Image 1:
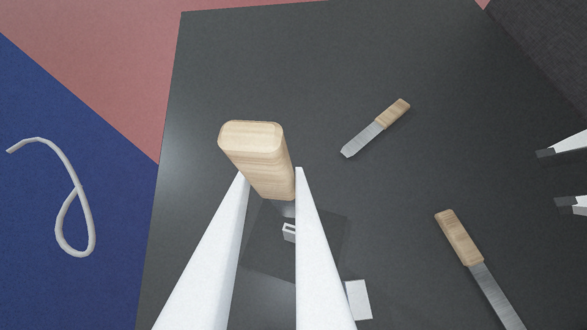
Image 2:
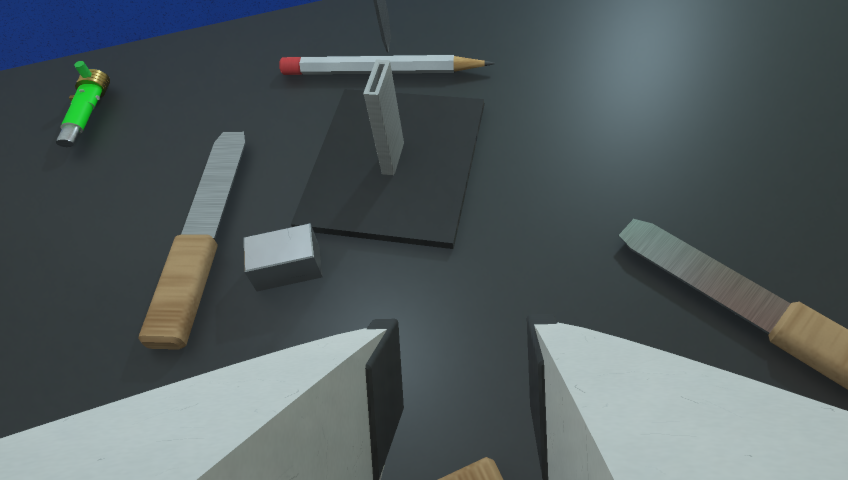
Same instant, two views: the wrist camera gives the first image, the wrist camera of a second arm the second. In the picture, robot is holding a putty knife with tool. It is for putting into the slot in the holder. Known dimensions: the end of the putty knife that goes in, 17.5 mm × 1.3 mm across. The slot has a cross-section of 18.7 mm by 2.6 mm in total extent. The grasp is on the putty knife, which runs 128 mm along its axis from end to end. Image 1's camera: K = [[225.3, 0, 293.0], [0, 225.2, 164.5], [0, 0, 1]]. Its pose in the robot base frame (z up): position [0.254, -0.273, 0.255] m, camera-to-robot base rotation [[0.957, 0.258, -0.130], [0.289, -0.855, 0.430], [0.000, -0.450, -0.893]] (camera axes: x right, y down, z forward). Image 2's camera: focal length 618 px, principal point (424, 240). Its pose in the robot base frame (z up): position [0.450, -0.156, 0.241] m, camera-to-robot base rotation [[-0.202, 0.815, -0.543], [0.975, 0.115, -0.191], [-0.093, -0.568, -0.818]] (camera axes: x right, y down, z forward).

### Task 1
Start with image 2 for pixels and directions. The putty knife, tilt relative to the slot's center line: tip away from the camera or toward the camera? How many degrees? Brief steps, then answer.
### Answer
If it were straight, the putty knife would be seen about 53° from end-on
It's seen about 59° from end-on
Its top leans 59 - 53 = 6° away from the camera, so its tip points toward the camera
So: Toward, 6 deg
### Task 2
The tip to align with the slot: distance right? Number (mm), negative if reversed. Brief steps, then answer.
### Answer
Tip at (389, 44), slot at (376, 76)
Gap along the axis ≈ 14.0 mm
Pushed straight in, it lands at (393, 70)
Its miss has a component of 17.3 px right
Scale that way ≈ 2.24 px/mm
Offset = 17.3 / 2.24 = 7.7 mm
So: -7.7
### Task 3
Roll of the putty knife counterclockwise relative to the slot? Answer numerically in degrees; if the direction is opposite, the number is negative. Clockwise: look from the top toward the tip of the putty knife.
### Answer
9
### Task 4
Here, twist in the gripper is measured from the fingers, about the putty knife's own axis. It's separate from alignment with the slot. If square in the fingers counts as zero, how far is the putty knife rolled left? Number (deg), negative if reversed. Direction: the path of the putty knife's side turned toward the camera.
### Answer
7
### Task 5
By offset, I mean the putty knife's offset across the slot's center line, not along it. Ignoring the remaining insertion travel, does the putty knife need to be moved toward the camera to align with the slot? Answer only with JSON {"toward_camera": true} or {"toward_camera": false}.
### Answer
{"toward_camera": true}
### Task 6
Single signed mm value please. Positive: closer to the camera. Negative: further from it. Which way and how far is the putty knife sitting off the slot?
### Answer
-2.2
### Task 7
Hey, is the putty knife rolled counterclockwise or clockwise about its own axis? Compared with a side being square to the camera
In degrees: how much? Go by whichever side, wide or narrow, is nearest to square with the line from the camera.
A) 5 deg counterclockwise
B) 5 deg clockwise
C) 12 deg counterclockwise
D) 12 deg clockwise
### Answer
D
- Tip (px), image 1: (292, 217)
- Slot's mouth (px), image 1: (296, 230)
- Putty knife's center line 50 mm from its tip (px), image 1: (284, 201)
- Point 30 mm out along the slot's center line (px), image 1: (296, 222)
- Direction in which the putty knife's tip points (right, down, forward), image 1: [0.10, 0.41, 0.91]
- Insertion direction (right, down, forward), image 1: [0.00, 0.45, 0.89]
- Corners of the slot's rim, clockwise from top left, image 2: (379, 62), (384, 63), (374, 91), (368, 90)
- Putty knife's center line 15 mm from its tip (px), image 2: (382, 12)
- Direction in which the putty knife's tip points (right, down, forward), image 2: [0.14, 0.64, 0.75]
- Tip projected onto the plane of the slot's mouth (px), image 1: (292, 221)
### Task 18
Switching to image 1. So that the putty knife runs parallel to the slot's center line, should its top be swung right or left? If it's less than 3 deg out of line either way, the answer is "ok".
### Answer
Right
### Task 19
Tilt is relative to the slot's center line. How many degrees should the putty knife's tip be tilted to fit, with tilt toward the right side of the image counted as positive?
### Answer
-6°
